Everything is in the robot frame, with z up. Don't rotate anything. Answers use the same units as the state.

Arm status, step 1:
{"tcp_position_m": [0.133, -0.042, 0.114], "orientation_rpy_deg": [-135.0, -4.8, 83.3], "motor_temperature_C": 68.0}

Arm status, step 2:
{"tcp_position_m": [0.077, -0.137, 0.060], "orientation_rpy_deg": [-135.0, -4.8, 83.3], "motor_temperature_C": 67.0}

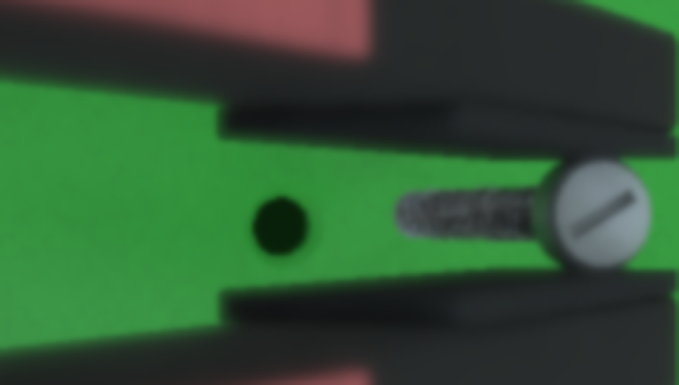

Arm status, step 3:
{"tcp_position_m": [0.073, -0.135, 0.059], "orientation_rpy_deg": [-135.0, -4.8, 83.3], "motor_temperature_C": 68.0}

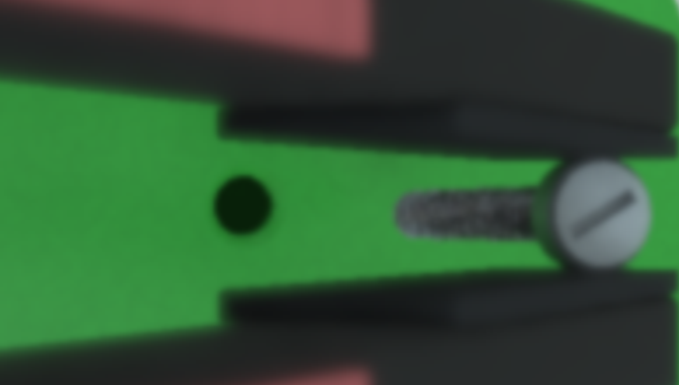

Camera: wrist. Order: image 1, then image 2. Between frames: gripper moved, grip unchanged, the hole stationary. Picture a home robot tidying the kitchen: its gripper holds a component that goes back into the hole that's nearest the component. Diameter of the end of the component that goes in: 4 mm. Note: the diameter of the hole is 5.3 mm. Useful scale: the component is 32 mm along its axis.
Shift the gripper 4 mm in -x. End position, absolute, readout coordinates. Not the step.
[0.069, -0.135, 0.059]

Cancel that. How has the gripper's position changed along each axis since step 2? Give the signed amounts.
[-0.004, 0.002, -0.001]
